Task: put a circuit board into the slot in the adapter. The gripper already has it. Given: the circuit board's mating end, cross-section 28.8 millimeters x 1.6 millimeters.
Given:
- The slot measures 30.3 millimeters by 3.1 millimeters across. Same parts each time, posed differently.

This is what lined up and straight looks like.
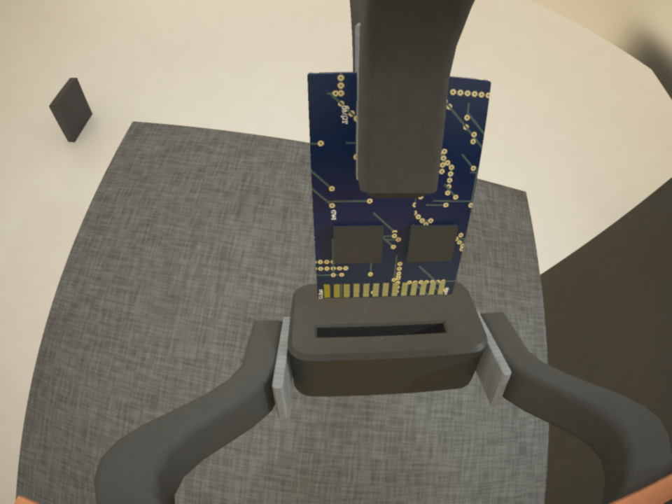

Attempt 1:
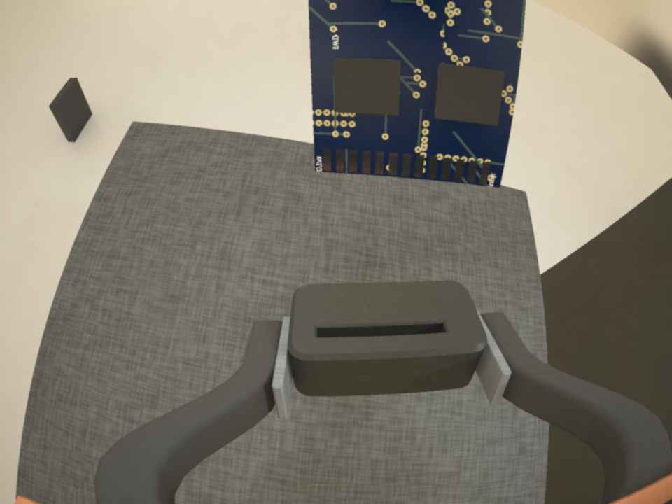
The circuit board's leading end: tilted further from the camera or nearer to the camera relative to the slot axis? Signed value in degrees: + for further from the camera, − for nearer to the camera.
0

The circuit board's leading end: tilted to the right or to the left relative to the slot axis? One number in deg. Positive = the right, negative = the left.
0

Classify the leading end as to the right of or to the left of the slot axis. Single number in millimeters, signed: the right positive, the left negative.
+1.8

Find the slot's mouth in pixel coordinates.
(382, 329)

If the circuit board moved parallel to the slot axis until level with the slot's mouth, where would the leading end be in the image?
(388, 348)

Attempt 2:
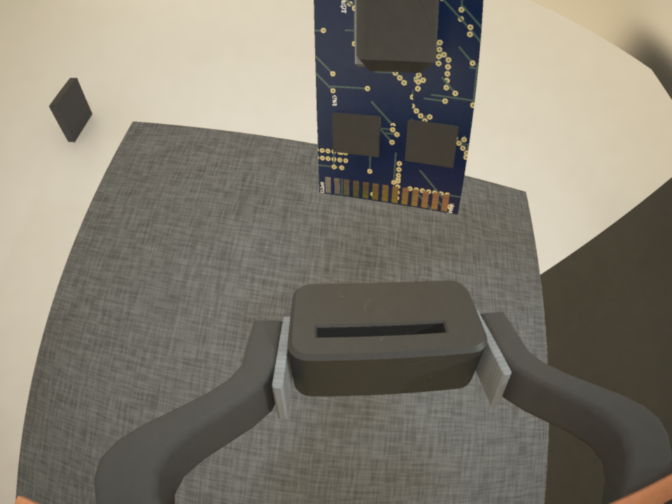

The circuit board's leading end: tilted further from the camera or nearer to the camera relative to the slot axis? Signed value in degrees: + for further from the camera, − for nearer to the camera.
0

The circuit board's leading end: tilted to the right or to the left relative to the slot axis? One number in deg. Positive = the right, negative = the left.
0

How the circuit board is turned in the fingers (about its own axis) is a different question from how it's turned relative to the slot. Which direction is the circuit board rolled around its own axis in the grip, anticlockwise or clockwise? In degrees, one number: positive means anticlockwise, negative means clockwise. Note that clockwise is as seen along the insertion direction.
-20

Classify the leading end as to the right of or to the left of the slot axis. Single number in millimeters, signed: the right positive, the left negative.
-1.4

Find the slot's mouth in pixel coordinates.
(382, 329)

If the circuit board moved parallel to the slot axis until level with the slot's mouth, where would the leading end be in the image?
(379, 304)

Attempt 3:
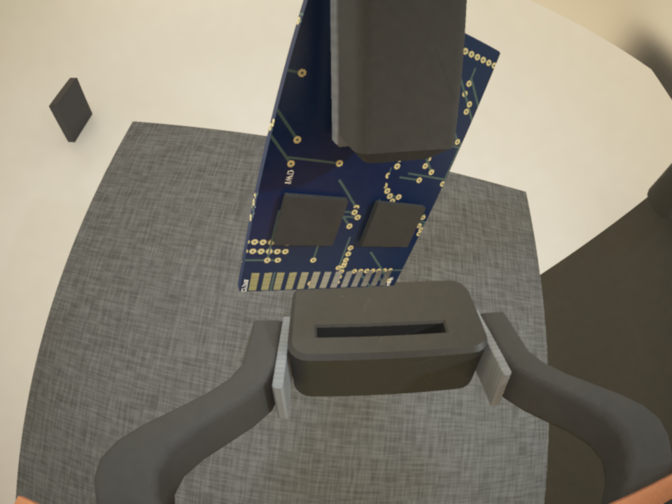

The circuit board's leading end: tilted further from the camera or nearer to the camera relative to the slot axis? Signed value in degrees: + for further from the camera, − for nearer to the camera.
-2

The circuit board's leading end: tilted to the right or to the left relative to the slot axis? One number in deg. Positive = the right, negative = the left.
-17

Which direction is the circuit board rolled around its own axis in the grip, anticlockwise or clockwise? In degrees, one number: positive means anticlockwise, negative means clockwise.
+8

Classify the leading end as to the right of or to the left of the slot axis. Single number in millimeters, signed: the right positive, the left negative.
-12.0

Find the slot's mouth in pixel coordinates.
(382, 329)

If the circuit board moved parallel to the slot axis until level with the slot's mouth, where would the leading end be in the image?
(326, 365)

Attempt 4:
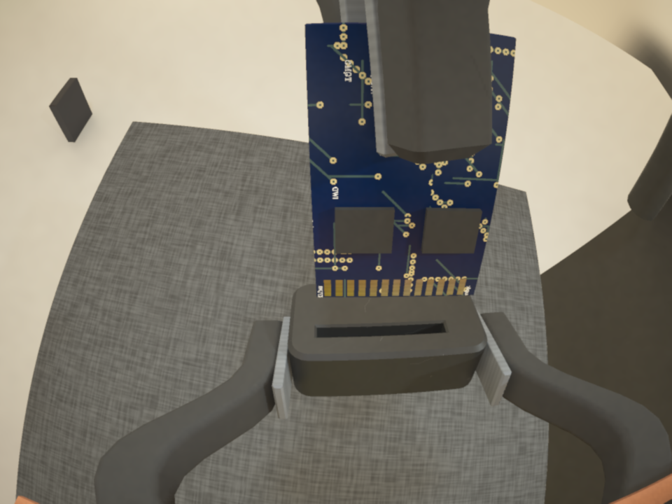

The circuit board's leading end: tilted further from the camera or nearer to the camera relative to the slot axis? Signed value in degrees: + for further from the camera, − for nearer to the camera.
-3

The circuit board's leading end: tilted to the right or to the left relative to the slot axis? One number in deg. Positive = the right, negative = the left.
+1

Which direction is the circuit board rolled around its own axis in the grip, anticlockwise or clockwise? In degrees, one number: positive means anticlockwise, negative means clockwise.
-21

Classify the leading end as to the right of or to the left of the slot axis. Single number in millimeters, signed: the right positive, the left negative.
+2.1

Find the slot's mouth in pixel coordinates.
(382, 329)

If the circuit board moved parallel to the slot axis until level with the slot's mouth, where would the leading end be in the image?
(388, 358)

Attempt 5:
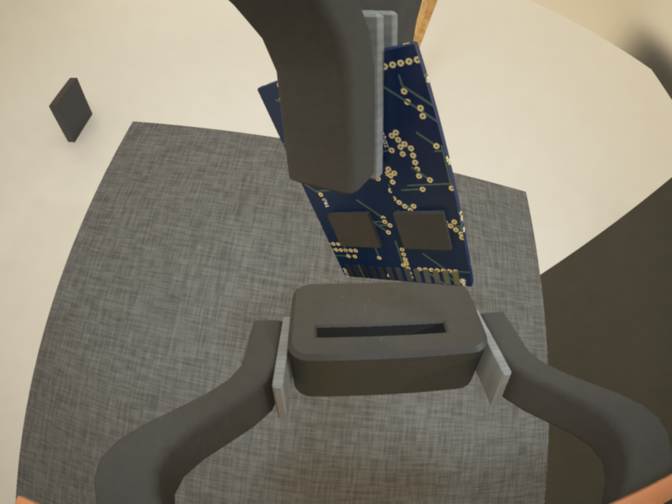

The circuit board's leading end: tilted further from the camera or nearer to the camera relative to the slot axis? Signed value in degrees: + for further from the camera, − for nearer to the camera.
+5

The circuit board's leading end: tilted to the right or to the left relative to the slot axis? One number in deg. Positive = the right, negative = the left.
+19

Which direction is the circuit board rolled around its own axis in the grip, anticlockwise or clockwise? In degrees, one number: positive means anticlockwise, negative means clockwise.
0

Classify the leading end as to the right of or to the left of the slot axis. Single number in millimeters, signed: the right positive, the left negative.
+3.6

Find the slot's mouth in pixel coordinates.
(382, 329)

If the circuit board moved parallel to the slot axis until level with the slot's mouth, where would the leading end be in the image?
(398, 327)

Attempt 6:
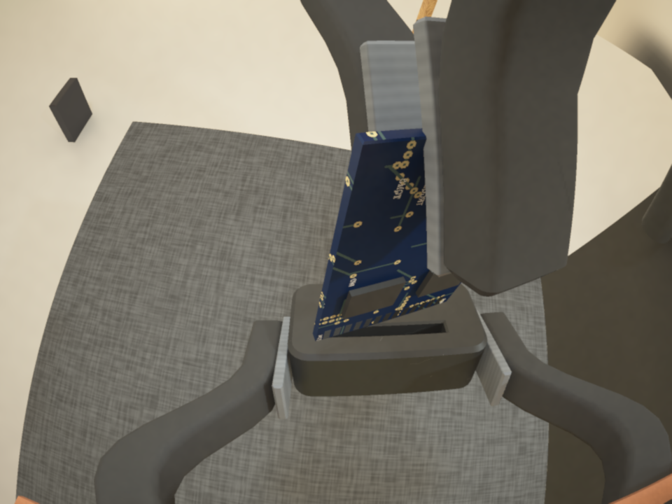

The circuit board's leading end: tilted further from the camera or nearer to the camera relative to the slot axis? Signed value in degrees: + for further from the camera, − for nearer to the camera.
+17

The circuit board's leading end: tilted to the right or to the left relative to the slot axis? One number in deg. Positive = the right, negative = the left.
-12

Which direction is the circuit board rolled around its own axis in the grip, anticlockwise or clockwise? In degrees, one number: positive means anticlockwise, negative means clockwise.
+3

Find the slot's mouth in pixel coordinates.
(382, 329)

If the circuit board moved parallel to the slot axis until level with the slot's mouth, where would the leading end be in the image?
(379, 354)

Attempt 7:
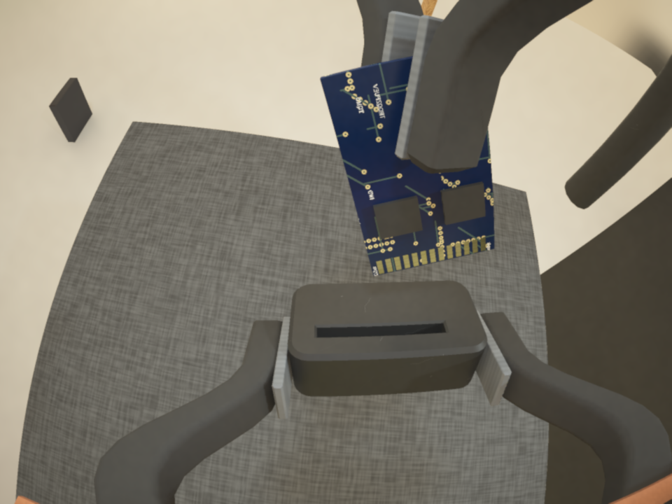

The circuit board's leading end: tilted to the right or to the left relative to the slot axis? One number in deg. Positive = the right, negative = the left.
+14

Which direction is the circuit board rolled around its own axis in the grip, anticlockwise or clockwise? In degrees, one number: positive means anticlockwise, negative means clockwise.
-23

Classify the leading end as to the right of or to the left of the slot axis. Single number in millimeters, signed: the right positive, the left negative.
+9.5

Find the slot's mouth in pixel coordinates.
(382, 329)

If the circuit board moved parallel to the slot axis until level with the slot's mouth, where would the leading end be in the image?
(426, 304)
